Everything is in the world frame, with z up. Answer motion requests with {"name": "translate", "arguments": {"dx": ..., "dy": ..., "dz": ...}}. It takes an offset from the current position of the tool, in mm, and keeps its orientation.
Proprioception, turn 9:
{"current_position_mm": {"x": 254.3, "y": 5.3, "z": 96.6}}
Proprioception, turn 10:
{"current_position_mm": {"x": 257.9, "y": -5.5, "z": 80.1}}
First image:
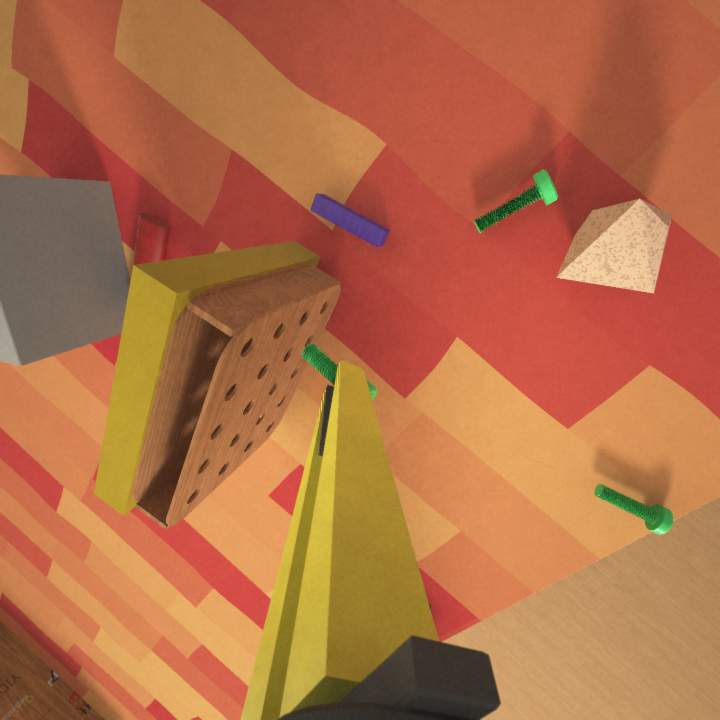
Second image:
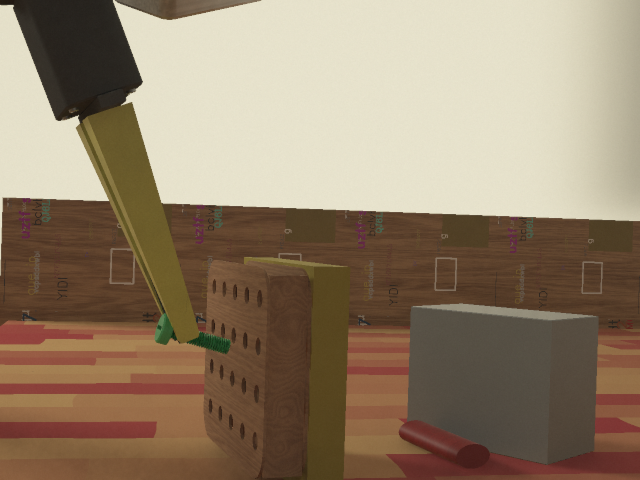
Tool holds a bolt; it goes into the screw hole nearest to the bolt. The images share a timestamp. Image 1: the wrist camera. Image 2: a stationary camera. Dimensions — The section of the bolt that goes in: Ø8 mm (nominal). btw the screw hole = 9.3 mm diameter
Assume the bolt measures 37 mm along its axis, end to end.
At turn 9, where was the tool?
{"x": 254.3, "y": 5.3, "z": 96.6}
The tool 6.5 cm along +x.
{"name": "translate", "arguments": {"dx": 65.0, "dy": 0.0, "dz": 0.0}}
